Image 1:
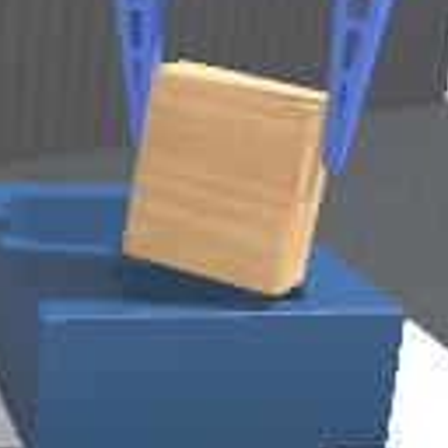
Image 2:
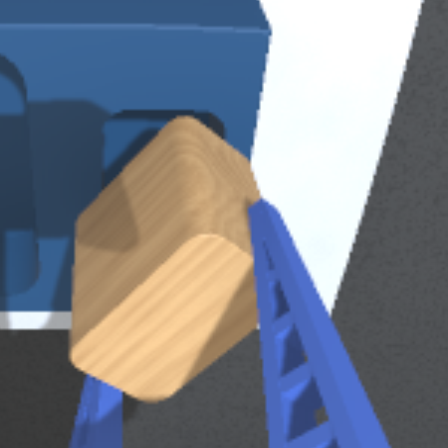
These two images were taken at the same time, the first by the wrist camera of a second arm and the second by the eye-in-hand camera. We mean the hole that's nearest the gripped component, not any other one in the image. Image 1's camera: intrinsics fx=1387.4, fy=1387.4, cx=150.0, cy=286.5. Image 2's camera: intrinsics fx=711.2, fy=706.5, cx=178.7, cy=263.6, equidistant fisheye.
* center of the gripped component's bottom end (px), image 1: (212, 264)
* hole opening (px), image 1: (206, 283)
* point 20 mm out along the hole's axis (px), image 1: (214, 204)
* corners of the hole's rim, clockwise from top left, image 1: (102, 265), (272, 263), (315, 301), (132, 304)
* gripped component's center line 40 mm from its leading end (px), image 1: (244, 104)
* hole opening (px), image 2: (160, 188)
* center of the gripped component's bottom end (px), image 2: (162, 197)
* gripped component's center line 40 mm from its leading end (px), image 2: (175, 309)
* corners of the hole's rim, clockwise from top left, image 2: (102, 109), (228, 111), (209, 256), (102, 255)
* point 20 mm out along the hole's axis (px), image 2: (165, 243)
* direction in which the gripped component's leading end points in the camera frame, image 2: [-0.08, -0.63, 0.78]
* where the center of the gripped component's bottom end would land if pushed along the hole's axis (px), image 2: (161, 185)
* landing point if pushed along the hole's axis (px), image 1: (210, 283)
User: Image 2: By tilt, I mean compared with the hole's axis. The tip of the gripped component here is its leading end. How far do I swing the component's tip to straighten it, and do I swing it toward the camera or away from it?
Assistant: 5°, toward the camera
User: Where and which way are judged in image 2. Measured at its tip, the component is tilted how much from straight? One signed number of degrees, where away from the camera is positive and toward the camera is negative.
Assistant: +5°
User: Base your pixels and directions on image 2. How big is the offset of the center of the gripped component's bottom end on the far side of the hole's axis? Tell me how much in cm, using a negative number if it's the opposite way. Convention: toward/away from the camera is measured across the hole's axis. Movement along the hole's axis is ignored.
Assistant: -0.11
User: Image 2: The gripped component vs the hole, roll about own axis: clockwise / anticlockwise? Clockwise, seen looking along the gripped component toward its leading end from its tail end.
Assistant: clockwise
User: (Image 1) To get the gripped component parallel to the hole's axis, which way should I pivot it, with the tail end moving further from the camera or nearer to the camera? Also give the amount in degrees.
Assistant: nearer, 2°
